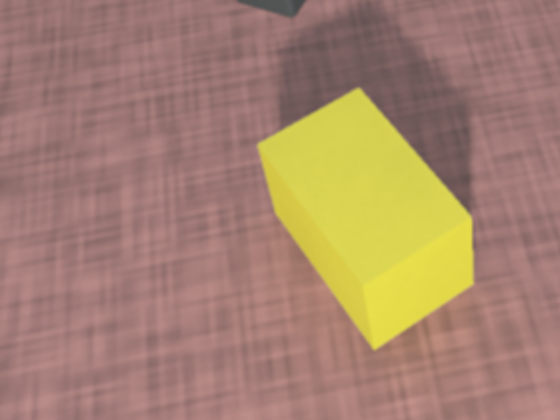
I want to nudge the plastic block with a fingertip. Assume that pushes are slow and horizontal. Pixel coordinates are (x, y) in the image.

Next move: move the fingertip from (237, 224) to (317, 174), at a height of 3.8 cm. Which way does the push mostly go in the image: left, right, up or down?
right

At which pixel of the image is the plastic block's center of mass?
(366, 214)

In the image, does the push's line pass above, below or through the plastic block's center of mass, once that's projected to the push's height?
Above it

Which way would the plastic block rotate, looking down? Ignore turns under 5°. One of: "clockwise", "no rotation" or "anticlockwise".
clockwise
